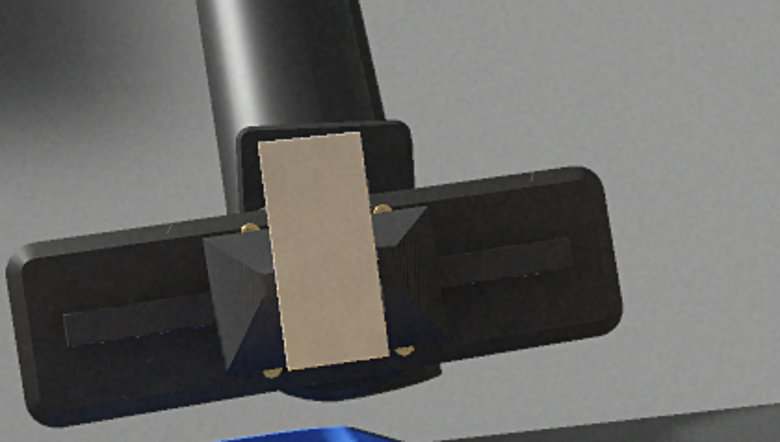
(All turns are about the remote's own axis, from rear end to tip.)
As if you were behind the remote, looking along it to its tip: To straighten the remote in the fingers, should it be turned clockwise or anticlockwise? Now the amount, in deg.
1.4° clockwise

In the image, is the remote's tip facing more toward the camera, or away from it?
toward
